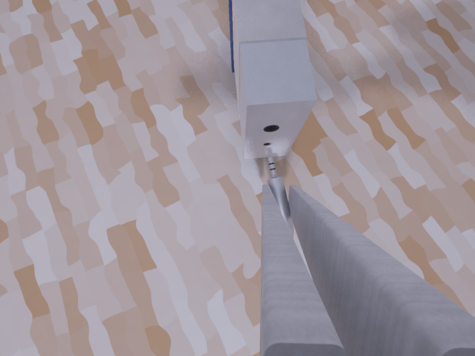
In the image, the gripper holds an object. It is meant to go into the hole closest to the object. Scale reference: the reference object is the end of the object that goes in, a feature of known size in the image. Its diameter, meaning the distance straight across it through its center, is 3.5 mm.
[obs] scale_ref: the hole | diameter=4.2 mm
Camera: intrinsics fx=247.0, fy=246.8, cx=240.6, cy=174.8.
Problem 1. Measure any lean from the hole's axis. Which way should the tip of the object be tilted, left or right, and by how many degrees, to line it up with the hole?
Right, 5 degrees

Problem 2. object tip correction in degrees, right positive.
5

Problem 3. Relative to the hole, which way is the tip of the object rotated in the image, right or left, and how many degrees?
Left, 5 degrees

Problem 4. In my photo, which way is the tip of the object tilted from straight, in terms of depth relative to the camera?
Toward the camera

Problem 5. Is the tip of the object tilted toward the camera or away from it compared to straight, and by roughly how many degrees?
Toward the camera, 11°

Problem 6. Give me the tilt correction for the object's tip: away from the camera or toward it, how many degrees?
Away from the camera, 11°
